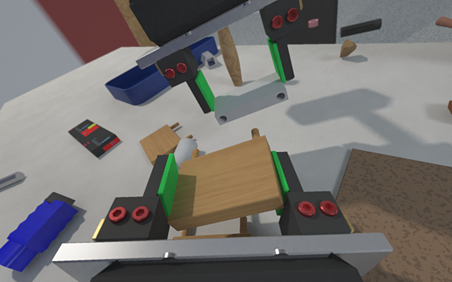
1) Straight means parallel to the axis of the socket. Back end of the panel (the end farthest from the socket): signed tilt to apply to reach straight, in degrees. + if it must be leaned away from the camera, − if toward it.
4°

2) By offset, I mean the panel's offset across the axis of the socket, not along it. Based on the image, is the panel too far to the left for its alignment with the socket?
Yes

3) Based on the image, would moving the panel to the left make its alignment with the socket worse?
Yes

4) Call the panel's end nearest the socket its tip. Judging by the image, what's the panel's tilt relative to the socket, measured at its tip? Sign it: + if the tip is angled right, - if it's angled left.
3°

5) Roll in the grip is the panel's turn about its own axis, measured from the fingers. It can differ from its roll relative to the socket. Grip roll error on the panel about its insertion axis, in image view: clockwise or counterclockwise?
counterclockwise

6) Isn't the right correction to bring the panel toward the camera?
Yes

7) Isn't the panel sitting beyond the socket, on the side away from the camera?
Yes

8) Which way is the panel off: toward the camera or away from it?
Away from the camera, 7.7 mm.
